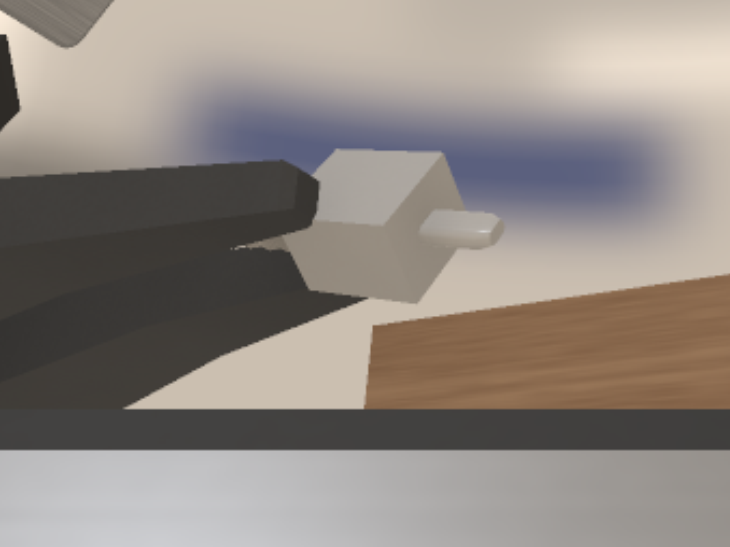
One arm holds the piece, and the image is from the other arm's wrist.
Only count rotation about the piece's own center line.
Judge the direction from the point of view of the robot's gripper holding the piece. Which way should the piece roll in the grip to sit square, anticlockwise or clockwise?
Clockwise
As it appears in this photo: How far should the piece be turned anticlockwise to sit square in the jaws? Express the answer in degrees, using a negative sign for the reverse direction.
30
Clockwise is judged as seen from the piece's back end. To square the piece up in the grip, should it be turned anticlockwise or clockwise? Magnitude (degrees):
30° clockwise
